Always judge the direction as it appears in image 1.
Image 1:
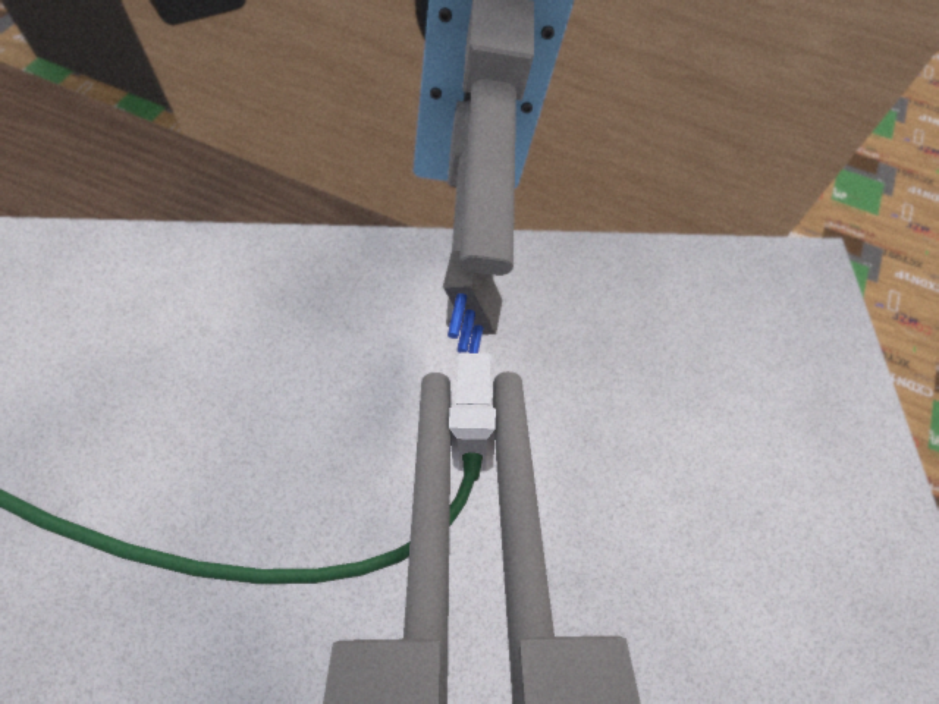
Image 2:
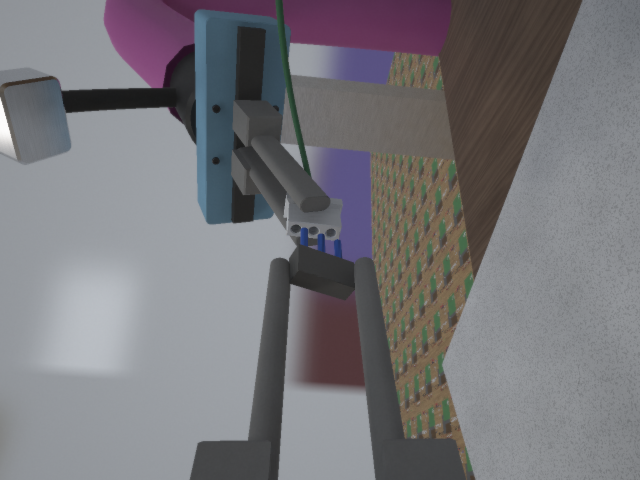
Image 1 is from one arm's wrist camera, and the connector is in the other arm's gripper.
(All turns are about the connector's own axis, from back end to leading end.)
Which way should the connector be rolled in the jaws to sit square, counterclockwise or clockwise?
Clockwise
